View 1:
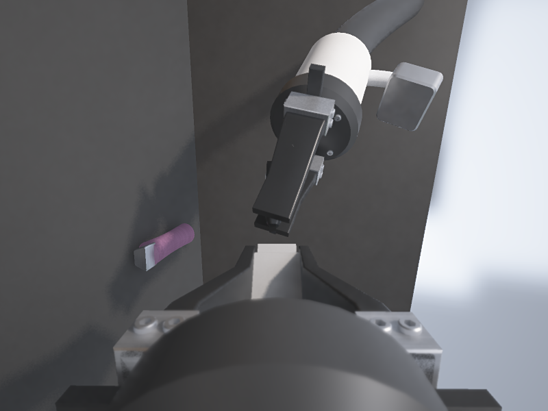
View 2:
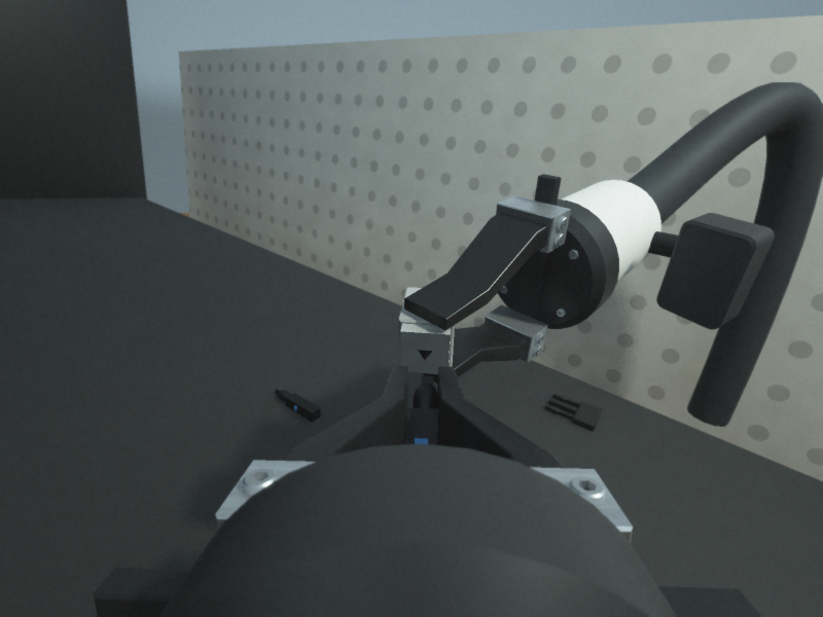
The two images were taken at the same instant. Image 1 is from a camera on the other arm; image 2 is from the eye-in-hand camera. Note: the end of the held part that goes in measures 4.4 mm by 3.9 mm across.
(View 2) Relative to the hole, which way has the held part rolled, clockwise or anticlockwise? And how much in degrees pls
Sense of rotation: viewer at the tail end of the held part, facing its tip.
Unclear from this view: somewhere between 4 deg clockwise and 24 deg anticlockwise. A closer look or another angle would help.
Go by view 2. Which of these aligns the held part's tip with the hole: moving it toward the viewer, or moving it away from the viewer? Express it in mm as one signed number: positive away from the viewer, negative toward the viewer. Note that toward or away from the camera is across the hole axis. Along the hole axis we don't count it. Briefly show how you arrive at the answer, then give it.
View 2: tip at (427, 378), hole at (424, 353)
View 1: tip at (273, 232), hole at (276, 253)
Let g be the gap along the axis, d the offset away from view 2's camera, and s the offset to the right in view 2
s ≈ 2.4 mm
In view 2 it looks 9.0 mm out along the axis: 0.62 g + 0.79 d - 0.01 s = 9.0
In view 1 it looks 11.8 mm out along the axis: 0.86 g - 0.05 d + 0.51 s = 11.8
Solving: g = 12.4 mm, d = 1.7 mm
=> -1.7
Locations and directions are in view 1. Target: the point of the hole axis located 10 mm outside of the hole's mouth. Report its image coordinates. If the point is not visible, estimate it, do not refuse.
(276, 238)
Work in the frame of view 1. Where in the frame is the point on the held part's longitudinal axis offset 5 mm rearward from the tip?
(273, 225)
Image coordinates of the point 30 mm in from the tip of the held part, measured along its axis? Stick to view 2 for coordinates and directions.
(422, 441)
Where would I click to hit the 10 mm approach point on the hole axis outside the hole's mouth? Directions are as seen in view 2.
(422, 370)
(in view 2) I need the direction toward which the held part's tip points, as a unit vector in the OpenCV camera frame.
[0.09, -0.52, 0.85]
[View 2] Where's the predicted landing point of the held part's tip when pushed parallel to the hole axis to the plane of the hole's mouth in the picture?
(430, 358)
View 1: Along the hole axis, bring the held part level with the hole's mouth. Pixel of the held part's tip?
(273, 251)
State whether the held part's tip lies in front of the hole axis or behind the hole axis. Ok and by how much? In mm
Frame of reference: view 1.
in front, 2.2 mm
